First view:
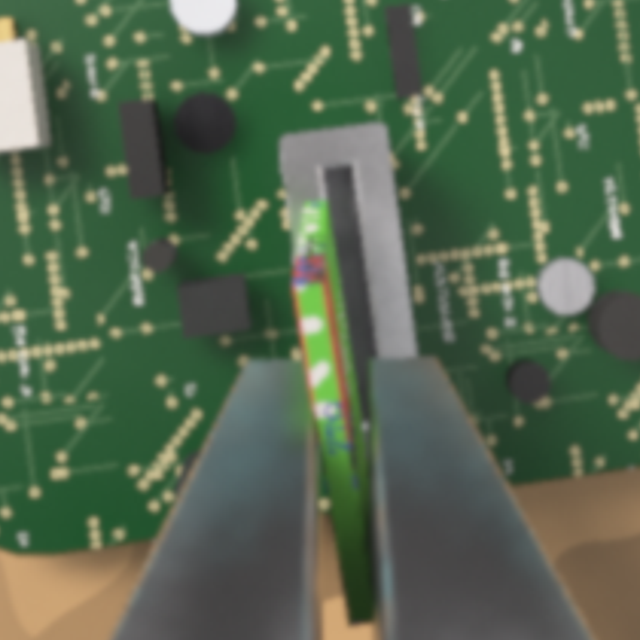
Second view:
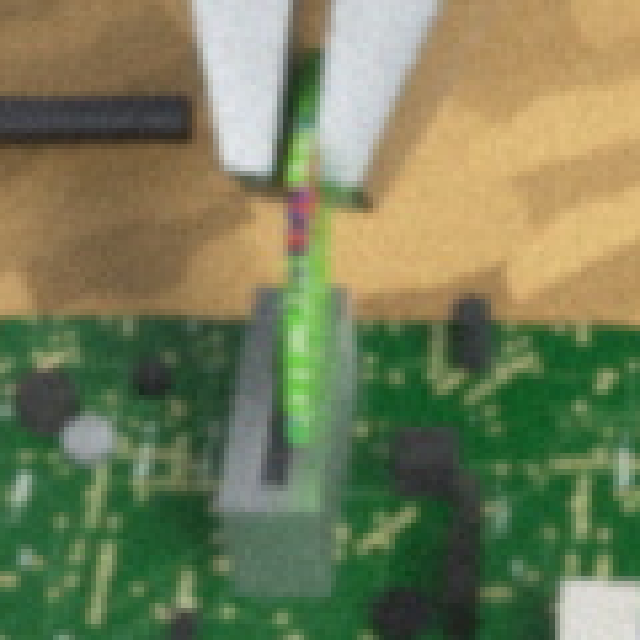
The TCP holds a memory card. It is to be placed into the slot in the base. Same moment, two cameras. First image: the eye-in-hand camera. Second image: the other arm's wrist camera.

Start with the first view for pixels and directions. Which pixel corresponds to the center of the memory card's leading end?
(335, 323)
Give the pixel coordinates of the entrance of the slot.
(354, 294)
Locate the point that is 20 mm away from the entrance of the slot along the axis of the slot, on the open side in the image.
(374, 325)
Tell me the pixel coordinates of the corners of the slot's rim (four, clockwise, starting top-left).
(322, 168), (352, 164), (387, 420), (356, 425)
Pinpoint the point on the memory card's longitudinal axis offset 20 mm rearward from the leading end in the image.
(335, 395)
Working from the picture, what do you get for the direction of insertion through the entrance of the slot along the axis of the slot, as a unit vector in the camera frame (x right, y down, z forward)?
[-0.05, 0.02, 1.00]
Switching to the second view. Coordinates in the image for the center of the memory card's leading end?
(308, 367)
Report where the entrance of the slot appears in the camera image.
(285, 393)
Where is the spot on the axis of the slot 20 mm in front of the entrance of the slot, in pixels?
(266, 255)
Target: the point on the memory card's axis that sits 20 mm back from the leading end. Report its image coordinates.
(308, 212)
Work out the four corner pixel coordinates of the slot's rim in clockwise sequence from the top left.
(285, 308), (312, 308), (286, 483), (256, 482)
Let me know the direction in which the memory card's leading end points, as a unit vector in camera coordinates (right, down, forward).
[-0.07, 0.77, 0.63]
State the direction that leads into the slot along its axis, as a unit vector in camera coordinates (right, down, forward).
[0.01, 0.69, 0.72]
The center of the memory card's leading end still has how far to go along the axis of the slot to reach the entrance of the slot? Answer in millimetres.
2 mm
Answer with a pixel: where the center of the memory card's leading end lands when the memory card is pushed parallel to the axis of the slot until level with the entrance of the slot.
(309, 377)
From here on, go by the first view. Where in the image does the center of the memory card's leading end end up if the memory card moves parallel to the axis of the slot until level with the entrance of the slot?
(334, 321)
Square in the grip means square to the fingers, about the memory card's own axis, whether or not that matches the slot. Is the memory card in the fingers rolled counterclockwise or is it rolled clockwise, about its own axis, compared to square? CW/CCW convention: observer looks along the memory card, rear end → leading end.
counterclockwise
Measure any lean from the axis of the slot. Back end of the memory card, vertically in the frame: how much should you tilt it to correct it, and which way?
7°, up
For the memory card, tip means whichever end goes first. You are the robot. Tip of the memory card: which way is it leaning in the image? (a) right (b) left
a
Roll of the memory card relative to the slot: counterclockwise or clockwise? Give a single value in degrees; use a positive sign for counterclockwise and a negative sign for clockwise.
1
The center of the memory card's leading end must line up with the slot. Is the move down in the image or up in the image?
up
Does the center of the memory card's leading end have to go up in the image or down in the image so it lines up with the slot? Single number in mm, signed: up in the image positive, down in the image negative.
3
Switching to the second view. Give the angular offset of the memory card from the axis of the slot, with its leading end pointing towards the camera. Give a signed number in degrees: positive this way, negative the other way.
6
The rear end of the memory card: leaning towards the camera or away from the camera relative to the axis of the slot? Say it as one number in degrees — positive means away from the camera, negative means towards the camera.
6
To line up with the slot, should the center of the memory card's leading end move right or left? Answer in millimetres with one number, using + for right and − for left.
-3
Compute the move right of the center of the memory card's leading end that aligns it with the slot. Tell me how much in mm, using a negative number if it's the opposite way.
-3
